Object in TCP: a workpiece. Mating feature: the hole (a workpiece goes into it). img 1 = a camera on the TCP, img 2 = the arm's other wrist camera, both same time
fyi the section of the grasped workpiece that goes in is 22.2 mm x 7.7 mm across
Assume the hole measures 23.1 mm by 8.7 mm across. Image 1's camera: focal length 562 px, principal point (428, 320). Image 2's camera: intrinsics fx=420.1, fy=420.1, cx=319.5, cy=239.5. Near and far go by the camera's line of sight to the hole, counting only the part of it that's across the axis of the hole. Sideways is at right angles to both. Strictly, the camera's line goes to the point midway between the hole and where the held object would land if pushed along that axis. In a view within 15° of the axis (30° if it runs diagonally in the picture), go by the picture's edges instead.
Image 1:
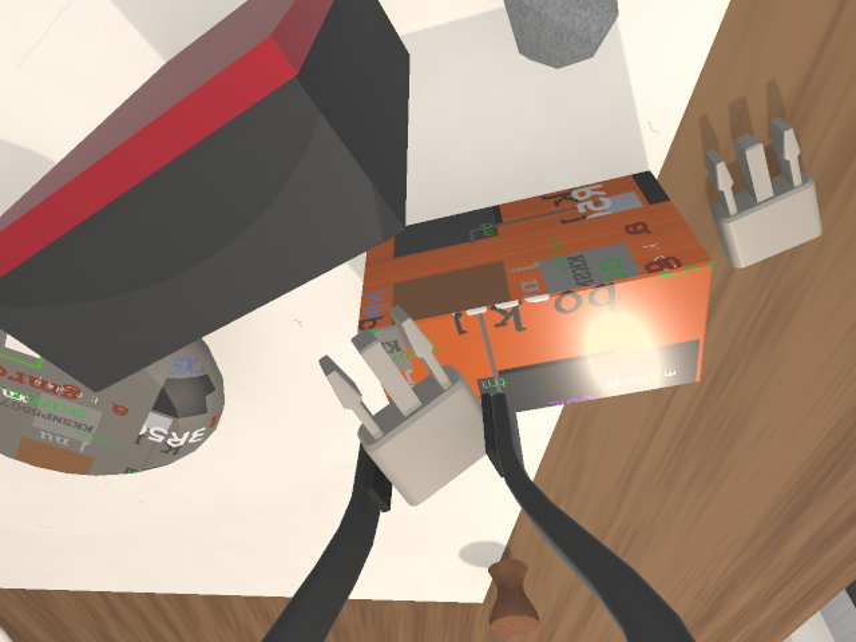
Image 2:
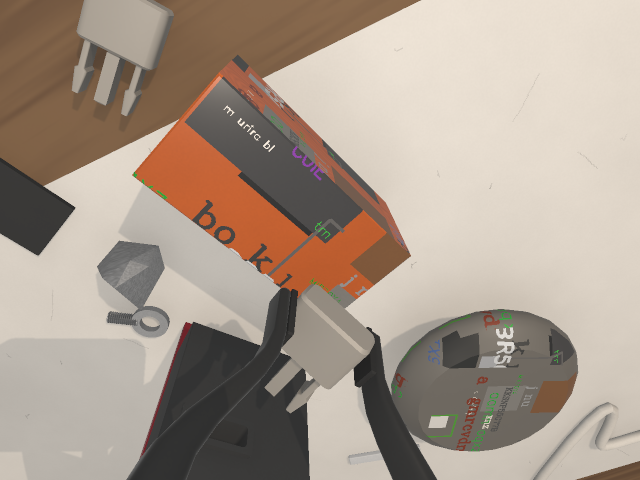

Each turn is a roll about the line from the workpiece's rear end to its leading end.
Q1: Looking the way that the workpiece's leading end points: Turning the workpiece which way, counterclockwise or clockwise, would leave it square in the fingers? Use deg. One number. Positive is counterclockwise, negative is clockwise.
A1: 26

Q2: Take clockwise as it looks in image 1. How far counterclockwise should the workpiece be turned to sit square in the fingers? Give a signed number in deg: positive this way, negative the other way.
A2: -26

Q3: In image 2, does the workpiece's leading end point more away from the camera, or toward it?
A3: away

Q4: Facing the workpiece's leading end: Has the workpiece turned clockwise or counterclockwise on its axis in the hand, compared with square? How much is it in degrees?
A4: counterclockwise, 26 degrees
